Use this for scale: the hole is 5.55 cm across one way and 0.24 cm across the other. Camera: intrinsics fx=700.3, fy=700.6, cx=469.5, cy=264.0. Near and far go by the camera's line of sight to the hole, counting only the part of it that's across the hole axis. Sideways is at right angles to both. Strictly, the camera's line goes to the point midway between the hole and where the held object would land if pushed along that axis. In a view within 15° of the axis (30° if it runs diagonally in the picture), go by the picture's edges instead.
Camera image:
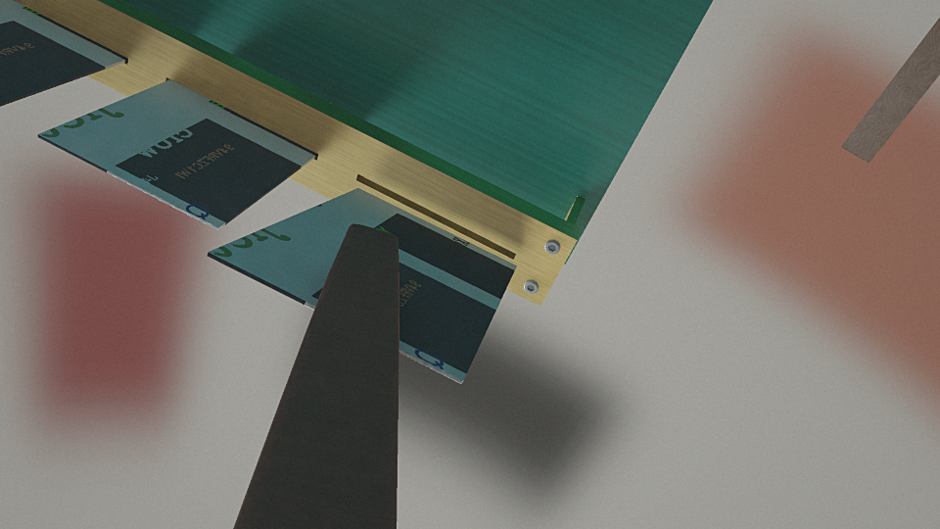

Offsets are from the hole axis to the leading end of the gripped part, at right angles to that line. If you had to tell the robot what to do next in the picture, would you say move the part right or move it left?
I'd say move it left.
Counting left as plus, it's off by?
-2 mm
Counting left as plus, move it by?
2 mm
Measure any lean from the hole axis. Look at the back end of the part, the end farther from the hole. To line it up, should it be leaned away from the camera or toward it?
Away
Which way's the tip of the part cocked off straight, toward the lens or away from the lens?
Away
